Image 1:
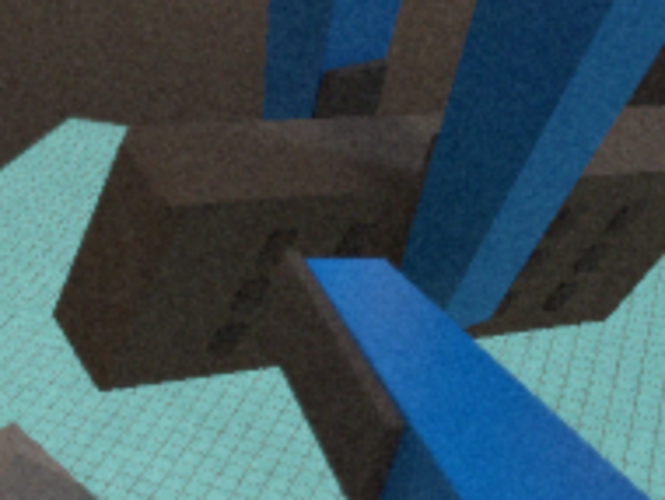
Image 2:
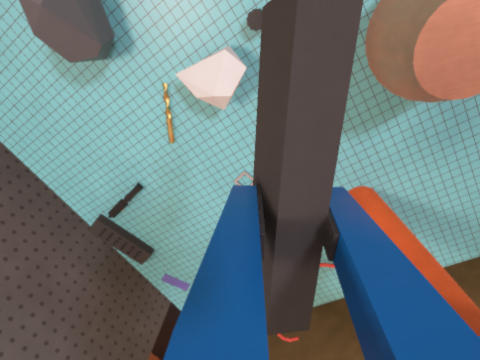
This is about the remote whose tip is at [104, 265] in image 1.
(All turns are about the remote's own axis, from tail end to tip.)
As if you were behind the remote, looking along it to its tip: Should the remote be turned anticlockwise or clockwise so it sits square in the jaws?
clockwise
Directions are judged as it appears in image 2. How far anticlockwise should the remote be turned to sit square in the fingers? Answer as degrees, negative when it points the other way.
-10.3
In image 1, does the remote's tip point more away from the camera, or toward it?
toward
